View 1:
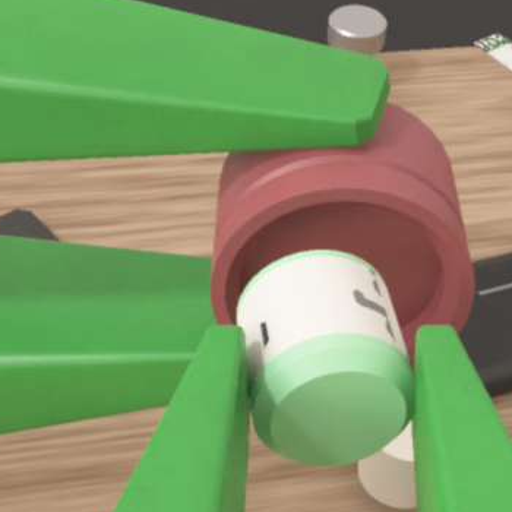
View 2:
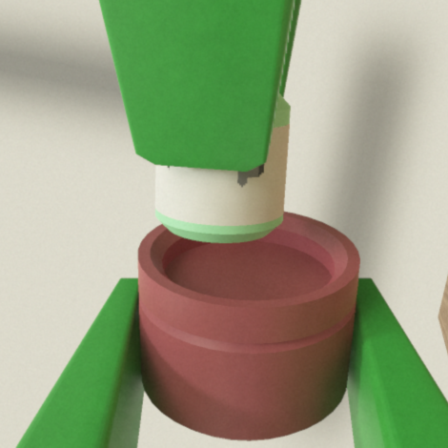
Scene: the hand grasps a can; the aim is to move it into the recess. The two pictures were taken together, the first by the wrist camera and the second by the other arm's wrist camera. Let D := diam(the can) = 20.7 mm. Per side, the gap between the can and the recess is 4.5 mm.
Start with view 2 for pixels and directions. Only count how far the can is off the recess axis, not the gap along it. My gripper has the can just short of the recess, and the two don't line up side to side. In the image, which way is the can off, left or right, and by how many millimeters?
Left, 5 mm
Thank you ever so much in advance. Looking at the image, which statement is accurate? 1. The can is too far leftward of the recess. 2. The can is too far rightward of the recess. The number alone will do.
1
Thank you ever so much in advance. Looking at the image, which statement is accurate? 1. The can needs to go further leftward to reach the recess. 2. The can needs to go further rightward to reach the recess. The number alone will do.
2
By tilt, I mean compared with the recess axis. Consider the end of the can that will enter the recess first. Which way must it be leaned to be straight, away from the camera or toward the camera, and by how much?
Away from the camera, 7.8°
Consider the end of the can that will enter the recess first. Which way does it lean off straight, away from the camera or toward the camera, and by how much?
Toward the camera, 7.8°
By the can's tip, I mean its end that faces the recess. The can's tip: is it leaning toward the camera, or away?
toward
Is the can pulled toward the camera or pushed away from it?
pulled
